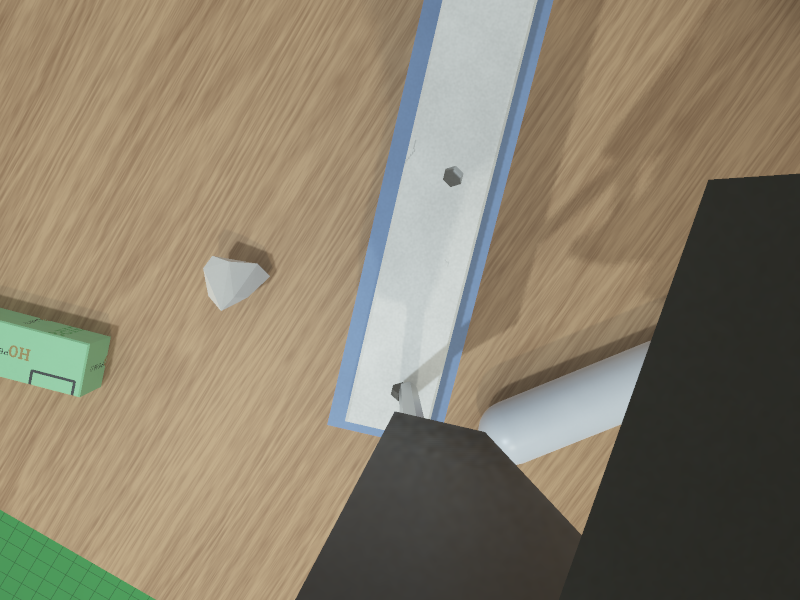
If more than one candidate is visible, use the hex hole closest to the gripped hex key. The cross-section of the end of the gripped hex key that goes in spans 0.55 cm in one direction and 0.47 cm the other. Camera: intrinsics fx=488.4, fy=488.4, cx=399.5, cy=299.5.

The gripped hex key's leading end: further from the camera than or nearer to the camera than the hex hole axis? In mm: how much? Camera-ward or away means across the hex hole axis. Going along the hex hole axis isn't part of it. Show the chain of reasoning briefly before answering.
Tip at (407, 390), hex hole at (400, 391)
Gap along the axis ≈ 1.4 mm
Pushed straight in, it lands at (407, 388)
Its miss has a component of 3.0 px nearer to the camera
Scale that way ≈ 3.37 px/mm
Offset = 3.0 / 3.37 = 0.9 mm
Final answer: Nearer, 0.9 mm
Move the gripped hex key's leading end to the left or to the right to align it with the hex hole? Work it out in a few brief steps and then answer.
Tip at (407, 390), hex hole at (400, 391)
Gap along the axis ≈ 1.4 mm
Pushed straight in, it lands at (407, 388)
Its miss has a component of 7.4 px to the right
Scale that way ≈ 3.48 px/mm
Offset = 7.4 / 3.48 = 2.1 mm
Final answer: Left
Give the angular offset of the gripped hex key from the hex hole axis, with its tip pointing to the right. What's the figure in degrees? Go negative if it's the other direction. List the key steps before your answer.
Tip at (407, 390)
20 mm back along its center line: (410, 407)
If it were straight, that would be at (408, 415)
The difference has a component of 1.8 px to the right
At about 4.1 px/mm, that's 1.8 / 4.1 = 0.4 mm
Its tail end leans asin(0.4 / 20) = 1° that way, so its tip points to the left
Final answer: -1
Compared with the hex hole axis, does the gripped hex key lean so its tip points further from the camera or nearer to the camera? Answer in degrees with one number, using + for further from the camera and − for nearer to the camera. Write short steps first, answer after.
If it were straight, the gripped hex key would be seen about 18° from end-on
It's seen about 12° from end-on
Its tail end leans 18 - 12 = 6° nearer to the camera, so its tip points further from the camera
Final answer: 6
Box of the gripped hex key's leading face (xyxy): [398, 381, 416, 399]
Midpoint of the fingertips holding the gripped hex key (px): (408, 534)
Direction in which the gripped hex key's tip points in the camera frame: [-0.01, -0.03, 1.00]
